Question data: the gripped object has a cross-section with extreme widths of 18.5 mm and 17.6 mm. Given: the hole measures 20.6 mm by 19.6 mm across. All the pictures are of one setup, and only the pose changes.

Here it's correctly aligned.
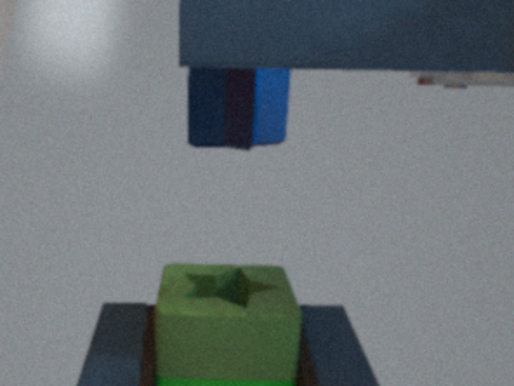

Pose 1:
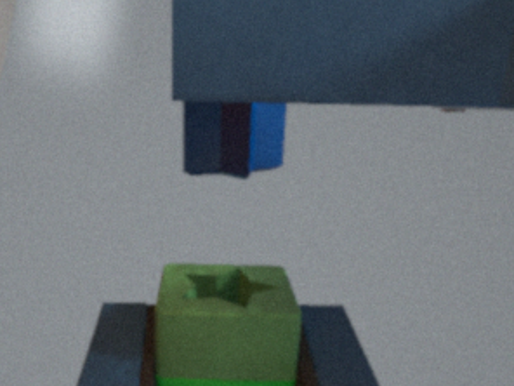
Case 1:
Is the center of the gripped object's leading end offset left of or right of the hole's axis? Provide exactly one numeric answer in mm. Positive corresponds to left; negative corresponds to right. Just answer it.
0
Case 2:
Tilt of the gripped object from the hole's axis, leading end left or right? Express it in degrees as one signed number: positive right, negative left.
0.8
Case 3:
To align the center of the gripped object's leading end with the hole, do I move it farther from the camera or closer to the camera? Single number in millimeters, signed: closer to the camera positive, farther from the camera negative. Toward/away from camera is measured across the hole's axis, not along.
-2
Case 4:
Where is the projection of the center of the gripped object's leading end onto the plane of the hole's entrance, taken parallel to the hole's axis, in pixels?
[223, 290]
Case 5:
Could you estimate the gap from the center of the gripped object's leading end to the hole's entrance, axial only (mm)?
24

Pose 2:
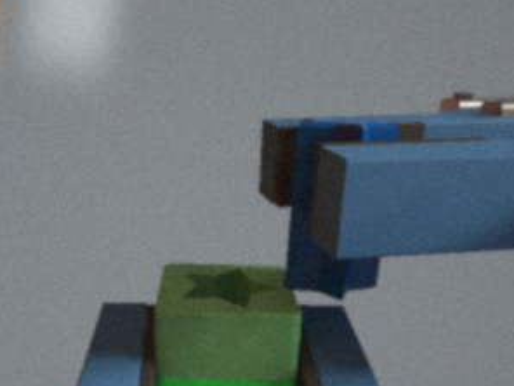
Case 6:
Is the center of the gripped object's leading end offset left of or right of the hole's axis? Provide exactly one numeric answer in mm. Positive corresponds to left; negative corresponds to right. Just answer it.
-19
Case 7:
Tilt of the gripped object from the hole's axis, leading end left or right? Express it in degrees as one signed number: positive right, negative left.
-0.4
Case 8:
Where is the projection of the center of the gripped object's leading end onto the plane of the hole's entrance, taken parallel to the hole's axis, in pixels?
[324, 287]
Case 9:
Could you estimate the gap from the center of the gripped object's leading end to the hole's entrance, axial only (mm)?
1

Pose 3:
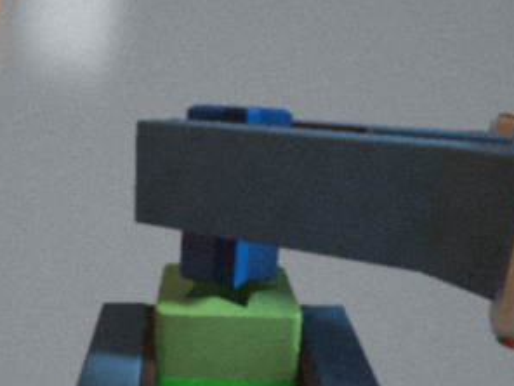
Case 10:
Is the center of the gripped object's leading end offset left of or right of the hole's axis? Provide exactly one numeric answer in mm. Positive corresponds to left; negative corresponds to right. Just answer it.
0
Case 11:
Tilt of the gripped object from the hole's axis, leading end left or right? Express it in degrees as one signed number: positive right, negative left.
-1.8
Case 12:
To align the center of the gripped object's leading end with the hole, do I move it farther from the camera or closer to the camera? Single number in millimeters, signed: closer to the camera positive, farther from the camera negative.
-2
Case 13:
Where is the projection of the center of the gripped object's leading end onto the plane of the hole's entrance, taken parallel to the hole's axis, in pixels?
[225, 289]
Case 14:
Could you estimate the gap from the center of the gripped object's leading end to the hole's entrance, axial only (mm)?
3

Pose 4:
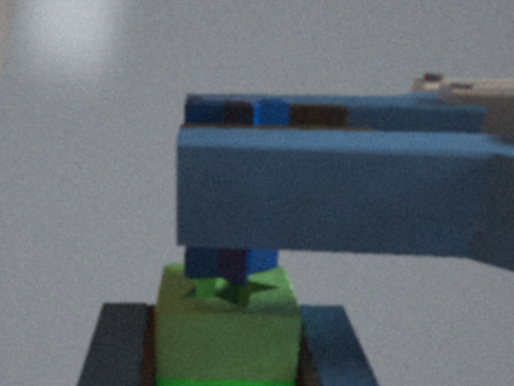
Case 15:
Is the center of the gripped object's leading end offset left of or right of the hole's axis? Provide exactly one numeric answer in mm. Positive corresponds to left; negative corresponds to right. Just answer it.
0
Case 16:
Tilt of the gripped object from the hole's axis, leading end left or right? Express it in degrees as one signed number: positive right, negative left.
0.1
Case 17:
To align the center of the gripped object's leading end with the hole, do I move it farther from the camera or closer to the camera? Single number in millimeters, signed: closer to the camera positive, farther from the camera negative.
-3
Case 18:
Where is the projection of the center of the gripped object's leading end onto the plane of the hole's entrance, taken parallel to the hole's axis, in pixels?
[225, 291]
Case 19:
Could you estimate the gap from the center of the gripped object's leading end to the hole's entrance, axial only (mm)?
4

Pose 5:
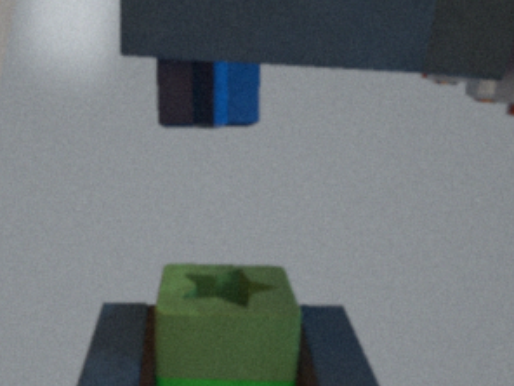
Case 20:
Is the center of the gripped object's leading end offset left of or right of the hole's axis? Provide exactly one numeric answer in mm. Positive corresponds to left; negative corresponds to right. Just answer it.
5
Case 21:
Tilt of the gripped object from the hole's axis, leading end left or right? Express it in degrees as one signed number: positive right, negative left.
1.9
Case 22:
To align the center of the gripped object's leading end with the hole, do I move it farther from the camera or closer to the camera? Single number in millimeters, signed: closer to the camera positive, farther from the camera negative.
4
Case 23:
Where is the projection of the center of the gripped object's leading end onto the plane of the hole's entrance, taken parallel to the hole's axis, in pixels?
[203, 277]
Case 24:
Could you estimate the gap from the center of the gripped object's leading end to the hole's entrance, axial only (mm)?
30

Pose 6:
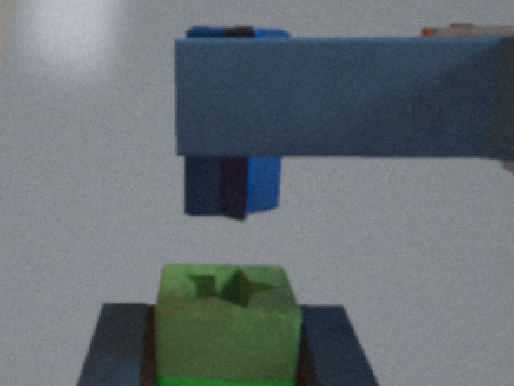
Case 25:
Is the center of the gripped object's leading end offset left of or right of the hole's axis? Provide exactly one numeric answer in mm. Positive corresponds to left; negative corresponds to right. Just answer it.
0
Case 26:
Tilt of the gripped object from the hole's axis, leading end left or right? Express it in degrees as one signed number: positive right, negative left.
0.0
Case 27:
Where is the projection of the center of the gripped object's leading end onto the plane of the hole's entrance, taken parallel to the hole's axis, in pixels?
[223, 286]
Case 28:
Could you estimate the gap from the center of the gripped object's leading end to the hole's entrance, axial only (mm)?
15

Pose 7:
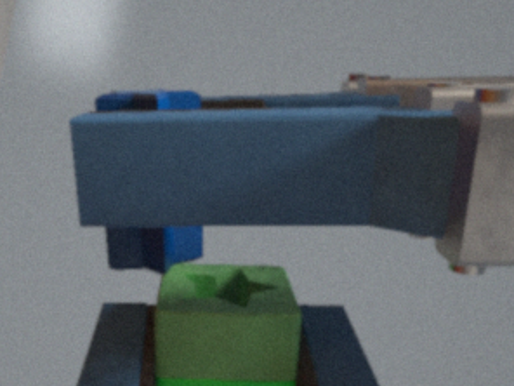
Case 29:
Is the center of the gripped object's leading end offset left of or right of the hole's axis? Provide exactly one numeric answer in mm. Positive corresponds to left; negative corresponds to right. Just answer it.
14
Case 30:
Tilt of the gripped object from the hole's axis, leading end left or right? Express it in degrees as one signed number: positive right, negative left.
2.2
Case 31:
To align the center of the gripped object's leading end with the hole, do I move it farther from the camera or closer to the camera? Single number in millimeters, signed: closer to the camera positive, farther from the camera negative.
0
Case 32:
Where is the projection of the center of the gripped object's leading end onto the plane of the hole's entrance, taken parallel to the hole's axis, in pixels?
[154, 285]
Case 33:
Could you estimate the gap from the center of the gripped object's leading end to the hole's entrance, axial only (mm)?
5
